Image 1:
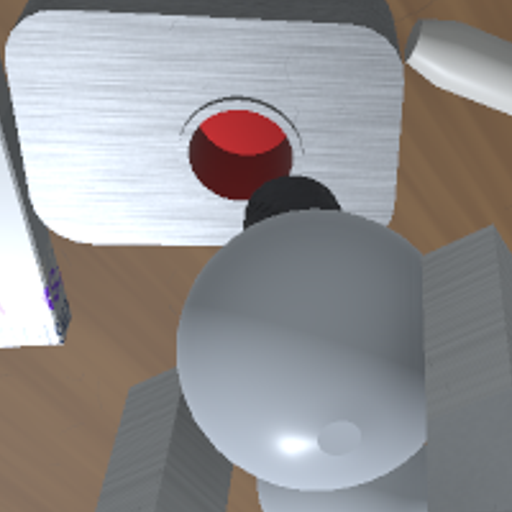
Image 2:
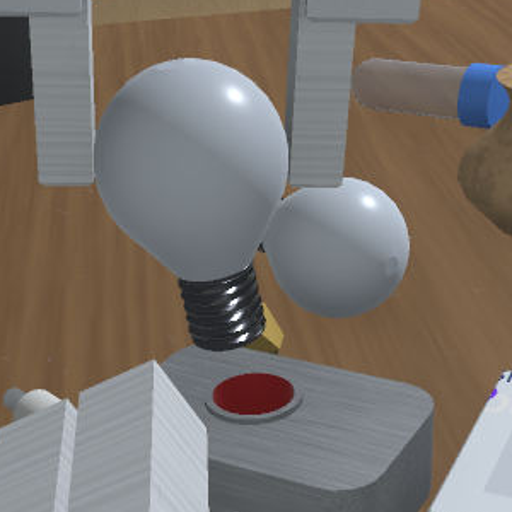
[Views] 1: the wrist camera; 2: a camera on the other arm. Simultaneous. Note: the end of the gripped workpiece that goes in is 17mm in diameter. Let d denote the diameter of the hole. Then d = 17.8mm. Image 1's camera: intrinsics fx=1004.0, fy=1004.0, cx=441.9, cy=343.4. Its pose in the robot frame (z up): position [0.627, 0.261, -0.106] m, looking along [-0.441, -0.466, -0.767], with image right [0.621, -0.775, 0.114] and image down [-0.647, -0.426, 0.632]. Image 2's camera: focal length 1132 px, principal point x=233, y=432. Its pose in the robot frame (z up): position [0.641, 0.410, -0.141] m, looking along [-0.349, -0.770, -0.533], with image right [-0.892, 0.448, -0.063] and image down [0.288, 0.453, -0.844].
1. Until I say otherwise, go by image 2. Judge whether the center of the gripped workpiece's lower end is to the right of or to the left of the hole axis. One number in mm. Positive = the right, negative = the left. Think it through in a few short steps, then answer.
Leading end at x=229, y=333, hole at x=253, y=393
Gap along the axis ≈ 9.9 mm
Pushed straight in, it lands at x=231, y=372
Its miss has a component of 20.0 px to the left
Scale that way ≈ 4.59 px/mm
Offset = 20.0 / 4.59 = 4.4 mm
So: -4.4

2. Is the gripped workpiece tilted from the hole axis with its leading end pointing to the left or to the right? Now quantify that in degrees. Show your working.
Leading end at x=229, y=333
50 mm back along its center line: x=179, y=108
If it were straight, that would be at x=212, y=102
The difference has a component of 32.6 px to the left
At about 5.17 px/mm, that's 32.6 / 5.17 = 6.3 mm
Its tail end leans asin(6.3 / 50) = 7° that way, so its leading end points to the right
So: Right, 7°

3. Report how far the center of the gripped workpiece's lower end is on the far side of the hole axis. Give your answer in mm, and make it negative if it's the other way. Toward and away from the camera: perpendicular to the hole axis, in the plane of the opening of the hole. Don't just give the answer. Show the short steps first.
Image 2: leading end at x=229, y=333, hole at x=253, y=393
Image 1: leading end at x=292, y=218, hole at x=241, y=157
Let g be the gap along the axis, d the offset away from image 2's camera, and s the offset to the right in image 2
s ≈ -4.4 mm
In image 2 it looks 13.4 mm out along the axis: 0.86 g + 0.5 d + 0.01 s = 13.4
In image 1 it looks 9.3 mm across the axis (right is positive): 0.61 d - 0.79 s = 9.3
Solving: g = 10.1 mm, d = 9.5 mm
So: 9.5
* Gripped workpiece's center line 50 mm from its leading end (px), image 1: x=330, y=396
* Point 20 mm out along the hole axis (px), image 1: x=236, y=219
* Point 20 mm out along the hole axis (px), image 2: x=248, y=309
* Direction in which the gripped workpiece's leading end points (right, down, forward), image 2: [0.19, 0.82, 0.54]
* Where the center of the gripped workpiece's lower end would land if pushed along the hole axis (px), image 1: x=292, y=188
